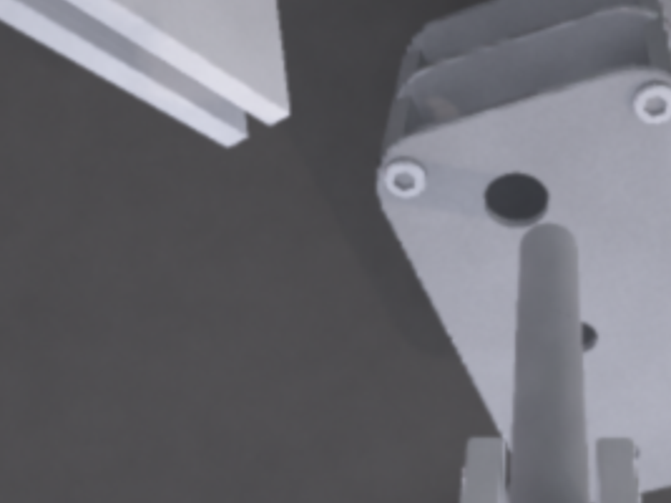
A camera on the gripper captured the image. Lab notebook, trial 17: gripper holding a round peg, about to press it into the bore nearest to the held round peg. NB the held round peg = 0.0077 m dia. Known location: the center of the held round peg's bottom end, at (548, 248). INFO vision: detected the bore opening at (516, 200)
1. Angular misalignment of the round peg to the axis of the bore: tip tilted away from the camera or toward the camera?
Away

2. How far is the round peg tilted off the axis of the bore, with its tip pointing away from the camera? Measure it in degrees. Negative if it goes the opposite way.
6
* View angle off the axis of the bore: 34 degrees
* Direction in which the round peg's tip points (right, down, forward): [0.00, -0.48, 0.88]
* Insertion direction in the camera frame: [-0.01, -0.56, 0.83]
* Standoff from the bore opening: 11.0 mm
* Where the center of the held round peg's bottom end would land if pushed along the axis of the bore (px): (548, 201)
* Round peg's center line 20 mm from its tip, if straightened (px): (549, 351)
